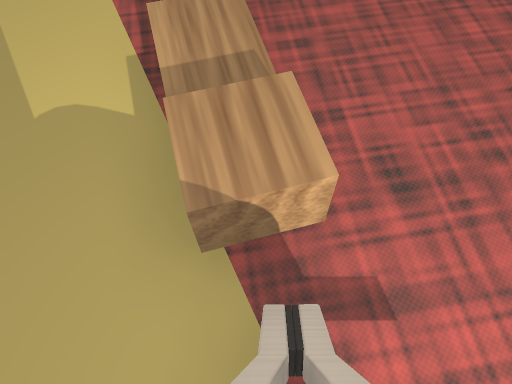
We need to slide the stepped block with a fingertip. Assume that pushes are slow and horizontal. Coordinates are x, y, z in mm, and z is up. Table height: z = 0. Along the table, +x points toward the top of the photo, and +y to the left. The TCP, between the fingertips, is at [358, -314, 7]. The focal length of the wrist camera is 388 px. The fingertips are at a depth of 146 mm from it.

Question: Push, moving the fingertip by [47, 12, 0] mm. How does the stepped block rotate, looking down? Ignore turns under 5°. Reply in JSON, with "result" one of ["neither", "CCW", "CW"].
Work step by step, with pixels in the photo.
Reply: The push goes from [291, 317] to [258, 208].
In the photo, it goes mostly up.
The center of mass is at [229, 110]. Projected to the push's height, it's at [230, 120].
The push's line passes through the center of mass.
Pushing up, through the center of mass, slides it with almost no turn.
Answer: {"result": "neither"}
